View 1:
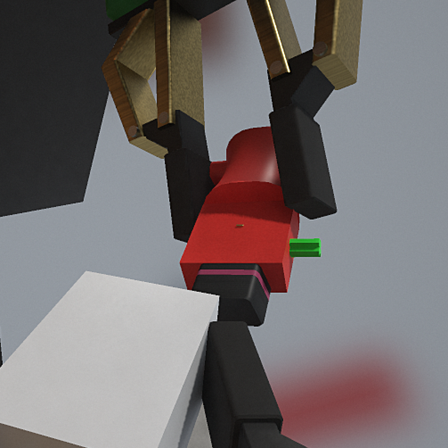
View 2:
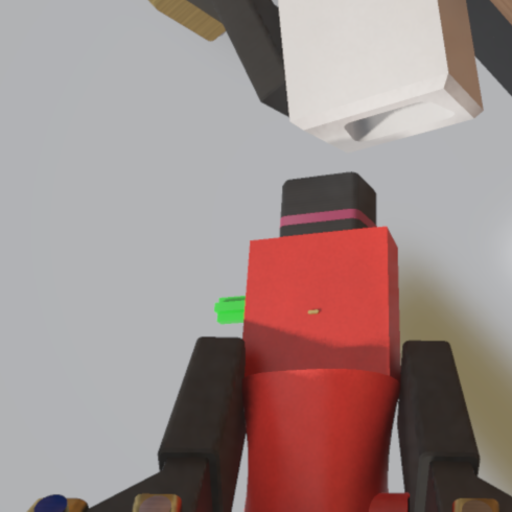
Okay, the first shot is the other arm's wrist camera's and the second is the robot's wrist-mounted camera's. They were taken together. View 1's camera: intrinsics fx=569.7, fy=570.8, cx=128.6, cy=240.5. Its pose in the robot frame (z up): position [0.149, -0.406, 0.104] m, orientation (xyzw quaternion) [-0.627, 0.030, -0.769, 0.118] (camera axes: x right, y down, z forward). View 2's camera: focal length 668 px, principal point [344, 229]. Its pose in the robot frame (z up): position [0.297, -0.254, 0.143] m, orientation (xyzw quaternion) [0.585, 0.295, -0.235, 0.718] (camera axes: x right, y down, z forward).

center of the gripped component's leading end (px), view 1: [221, 311]
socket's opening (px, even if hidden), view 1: [145, 316]
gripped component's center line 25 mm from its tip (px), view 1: [238, 257]
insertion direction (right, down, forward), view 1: [-0.33, 0.40, -0.85]
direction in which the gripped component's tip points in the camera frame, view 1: [-0.33, 0.62, -0.72]
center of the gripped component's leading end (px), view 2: [326, 186]
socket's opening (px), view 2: [395, 121]
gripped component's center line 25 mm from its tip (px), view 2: [323, 283]
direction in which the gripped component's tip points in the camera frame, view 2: [0.01, -0.91, 0.42]
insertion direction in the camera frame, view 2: [-0.11, -0.97, 0.21]
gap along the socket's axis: 11.1 mm
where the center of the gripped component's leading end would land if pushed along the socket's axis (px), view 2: [321, 143]
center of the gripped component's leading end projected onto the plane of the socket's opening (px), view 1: [214, 332]
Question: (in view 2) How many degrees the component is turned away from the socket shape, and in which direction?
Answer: 12.7° clockwise
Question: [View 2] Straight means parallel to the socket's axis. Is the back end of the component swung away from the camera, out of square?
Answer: No
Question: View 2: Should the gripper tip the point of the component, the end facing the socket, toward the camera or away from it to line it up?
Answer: Toward the camera
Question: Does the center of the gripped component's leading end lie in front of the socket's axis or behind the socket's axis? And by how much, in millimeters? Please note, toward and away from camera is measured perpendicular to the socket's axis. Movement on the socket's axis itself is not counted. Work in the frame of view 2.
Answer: behind, 8.6 mm
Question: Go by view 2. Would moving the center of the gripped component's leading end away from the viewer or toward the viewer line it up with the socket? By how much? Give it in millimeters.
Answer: toward, 8.6 mm
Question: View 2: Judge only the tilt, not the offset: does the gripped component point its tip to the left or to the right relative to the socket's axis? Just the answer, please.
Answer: right
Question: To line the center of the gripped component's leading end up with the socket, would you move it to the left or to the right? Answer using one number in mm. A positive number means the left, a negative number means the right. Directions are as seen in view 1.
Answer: 19.2
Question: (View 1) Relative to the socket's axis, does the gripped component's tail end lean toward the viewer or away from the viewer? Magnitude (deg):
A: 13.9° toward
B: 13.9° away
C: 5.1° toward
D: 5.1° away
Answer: A
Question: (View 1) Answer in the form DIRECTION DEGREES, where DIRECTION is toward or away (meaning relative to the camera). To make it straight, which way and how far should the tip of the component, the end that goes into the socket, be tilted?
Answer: toward 13.9
